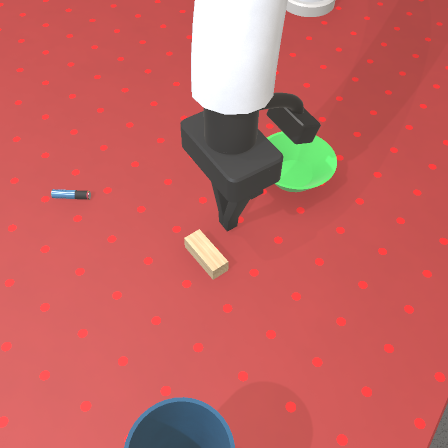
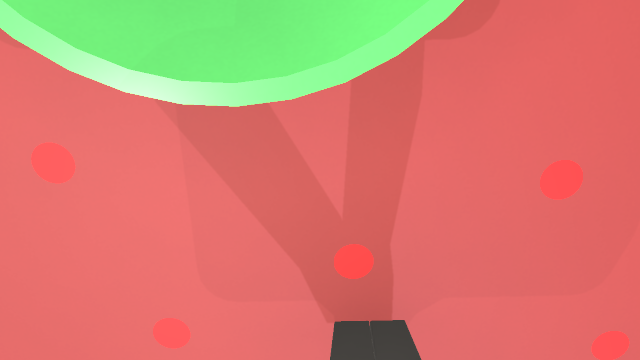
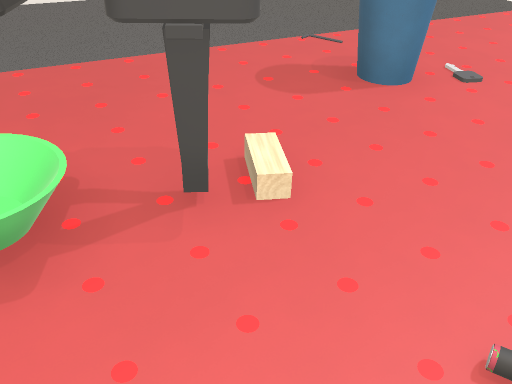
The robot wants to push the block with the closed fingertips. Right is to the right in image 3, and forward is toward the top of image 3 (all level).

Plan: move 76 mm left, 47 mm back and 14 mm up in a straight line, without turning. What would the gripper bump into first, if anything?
The bowl
